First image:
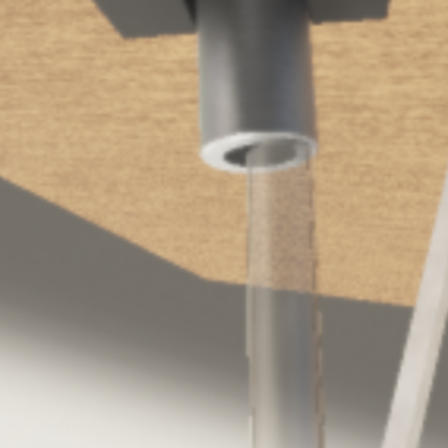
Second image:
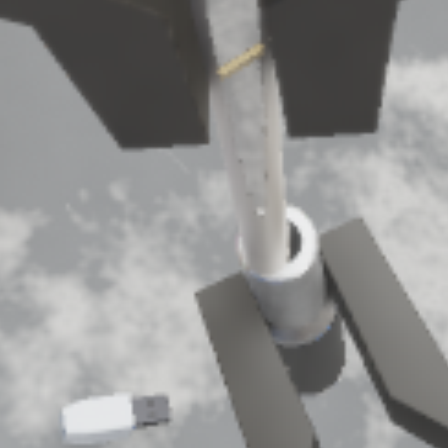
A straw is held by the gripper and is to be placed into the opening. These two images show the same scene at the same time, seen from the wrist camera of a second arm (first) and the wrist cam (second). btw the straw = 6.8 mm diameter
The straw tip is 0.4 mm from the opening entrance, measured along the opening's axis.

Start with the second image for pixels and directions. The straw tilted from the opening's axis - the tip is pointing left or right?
Left
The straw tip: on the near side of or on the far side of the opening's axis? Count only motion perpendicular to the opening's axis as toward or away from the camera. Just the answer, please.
Near side
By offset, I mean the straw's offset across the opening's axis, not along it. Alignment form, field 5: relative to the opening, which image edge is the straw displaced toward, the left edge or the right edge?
Left edge
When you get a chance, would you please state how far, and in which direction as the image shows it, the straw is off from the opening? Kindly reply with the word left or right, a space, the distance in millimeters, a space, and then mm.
left 1.9 mm
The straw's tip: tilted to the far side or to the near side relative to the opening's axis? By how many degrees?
Far side, 3°
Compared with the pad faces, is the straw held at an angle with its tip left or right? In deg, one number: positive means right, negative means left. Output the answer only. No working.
-3
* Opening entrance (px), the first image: (260, 155)
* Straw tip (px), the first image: (279, 154)
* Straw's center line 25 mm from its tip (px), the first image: (286, 411)
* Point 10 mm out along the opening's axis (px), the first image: (264, 252)
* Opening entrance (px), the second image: (276, 242)
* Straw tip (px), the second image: (266, 253)
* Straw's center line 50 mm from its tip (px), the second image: (252, 156)
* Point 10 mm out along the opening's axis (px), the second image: (271, 222)
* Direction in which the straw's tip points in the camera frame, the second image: [-0.04, 0.34, 0.94]
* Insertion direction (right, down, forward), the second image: [0.01, 0.38, 0.92]
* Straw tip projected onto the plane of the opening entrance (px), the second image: (266, 253)
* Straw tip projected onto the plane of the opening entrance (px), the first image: (279, 150)
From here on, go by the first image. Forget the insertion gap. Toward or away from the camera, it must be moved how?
Away from the camera
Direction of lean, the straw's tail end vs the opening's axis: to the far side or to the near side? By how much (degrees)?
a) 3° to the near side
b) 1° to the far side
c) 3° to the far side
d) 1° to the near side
a
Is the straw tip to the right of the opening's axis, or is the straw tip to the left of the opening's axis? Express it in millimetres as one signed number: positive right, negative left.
2.0
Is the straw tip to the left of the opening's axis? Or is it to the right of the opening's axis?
Right
